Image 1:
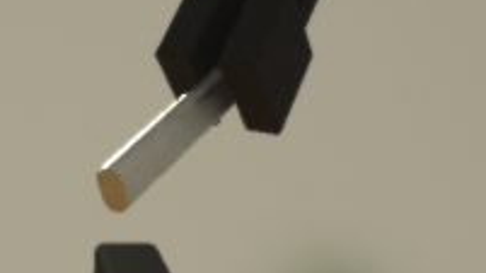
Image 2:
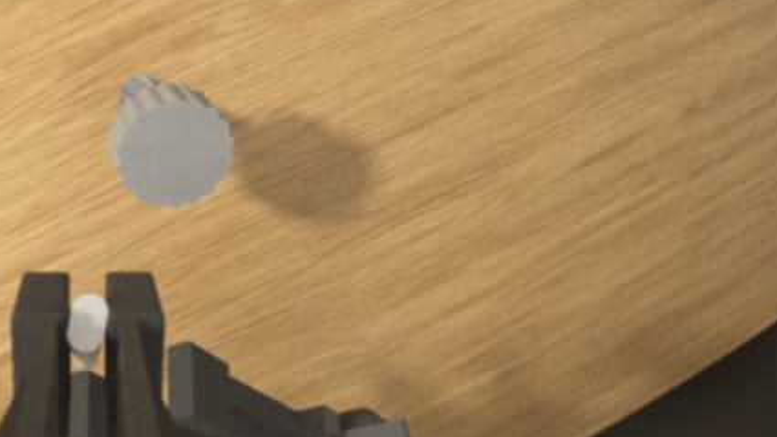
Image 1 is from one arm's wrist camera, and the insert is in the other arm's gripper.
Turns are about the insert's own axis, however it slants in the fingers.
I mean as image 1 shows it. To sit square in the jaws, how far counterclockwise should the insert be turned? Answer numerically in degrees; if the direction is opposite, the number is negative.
-9
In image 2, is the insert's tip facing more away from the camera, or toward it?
away
